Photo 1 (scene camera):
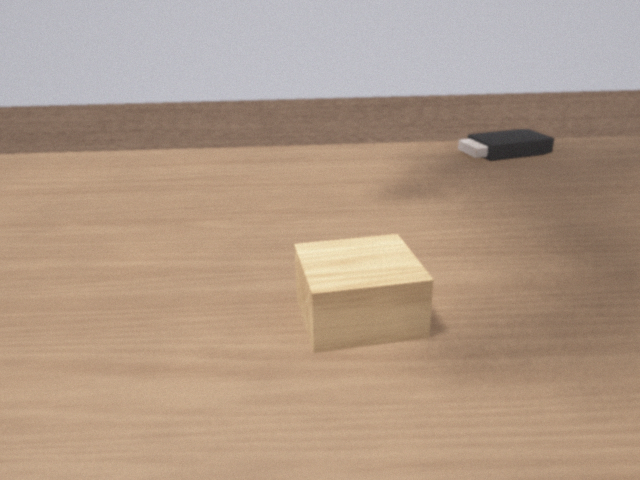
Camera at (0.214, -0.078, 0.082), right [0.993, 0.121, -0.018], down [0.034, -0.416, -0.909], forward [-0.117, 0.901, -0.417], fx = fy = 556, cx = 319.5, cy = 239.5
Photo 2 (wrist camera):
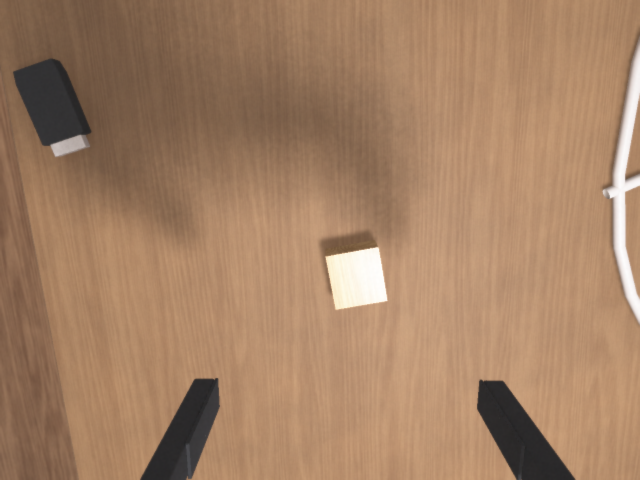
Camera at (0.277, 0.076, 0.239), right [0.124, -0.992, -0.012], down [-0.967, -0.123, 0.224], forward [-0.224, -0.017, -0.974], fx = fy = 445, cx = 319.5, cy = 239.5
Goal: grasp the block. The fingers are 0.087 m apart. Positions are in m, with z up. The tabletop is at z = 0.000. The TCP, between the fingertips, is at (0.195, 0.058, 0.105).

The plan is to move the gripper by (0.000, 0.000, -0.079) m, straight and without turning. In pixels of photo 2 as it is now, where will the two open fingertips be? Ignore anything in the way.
(255, 305) and (425, 306)

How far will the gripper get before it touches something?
All the way

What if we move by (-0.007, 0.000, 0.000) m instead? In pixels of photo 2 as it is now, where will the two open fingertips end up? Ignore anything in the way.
(217, 411) and (473, 412)

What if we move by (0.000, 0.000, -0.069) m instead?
(252, 313) and (430, 314)

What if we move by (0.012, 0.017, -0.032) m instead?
(196, 316) and (414, 317)
